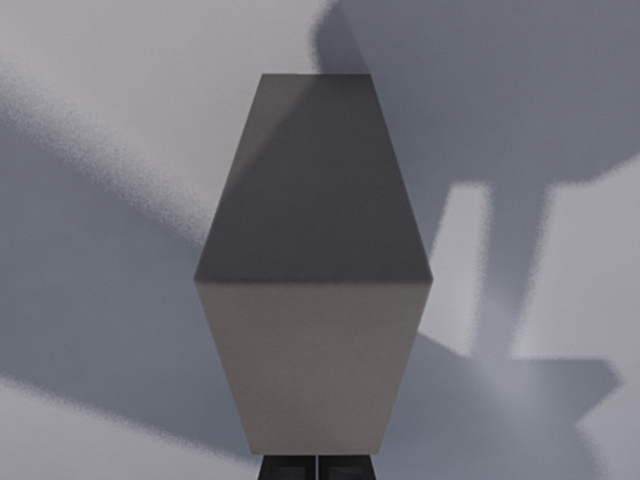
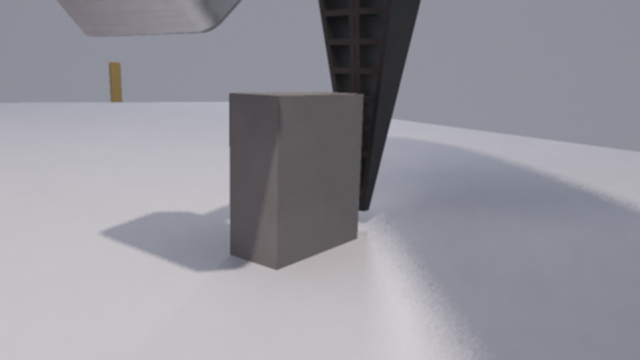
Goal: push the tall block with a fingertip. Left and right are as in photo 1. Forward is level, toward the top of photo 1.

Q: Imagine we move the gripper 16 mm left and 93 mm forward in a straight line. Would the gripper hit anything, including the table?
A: Yes
